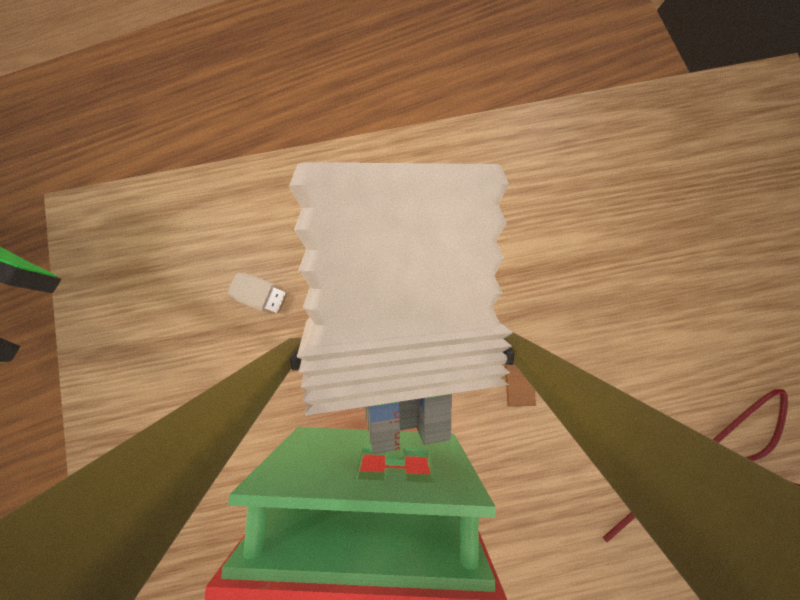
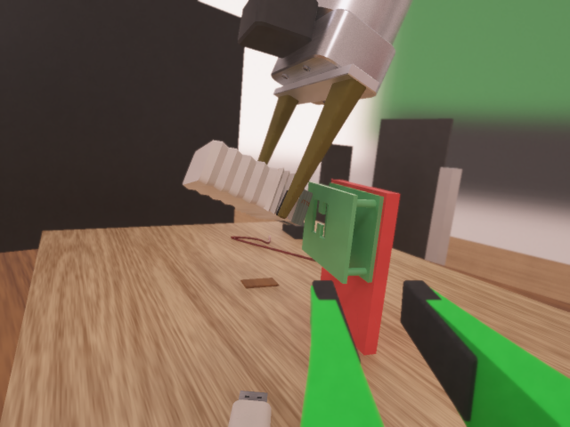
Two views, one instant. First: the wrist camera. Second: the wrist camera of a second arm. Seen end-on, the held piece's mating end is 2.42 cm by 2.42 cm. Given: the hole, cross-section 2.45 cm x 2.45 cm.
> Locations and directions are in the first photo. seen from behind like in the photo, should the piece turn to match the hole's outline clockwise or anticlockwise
clockwise
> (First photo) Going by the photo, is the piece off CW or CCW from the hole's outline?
It's off 12° CCW.
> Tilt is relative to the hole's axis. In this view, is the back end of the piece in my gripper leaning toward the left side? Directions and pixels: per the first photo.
Yes
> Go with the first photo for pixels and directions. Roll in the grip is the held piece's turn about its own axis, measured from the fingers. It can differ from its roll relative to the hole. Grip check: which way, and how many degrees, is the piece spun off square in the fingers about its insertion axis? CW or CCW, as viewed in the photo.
CCW 12°
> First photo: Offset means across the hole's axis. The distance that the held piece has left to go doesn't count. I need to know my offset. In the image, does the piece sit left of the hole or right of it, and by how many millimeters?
Right of it, 2.2 mm
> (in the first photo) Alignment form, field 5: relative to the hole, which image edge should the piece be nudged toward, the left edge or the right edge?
Left edge
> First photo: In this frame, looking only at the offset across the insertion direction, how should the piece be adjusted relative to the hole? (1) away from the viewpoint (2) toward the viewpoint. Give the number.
1
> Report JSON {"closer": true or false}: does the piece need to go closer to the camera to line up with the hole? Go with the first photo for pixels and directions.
{"closer": false}
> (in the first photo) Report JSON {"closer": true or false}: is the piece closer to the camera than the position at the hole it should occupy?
{"closer": true}
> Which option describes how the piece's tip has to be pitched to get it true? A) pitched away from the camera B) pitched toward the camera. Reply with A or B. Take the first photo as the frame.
B
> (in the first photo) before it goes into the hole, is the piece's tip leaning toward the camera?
no
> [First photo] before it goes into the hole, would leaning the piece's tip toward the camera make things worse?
no
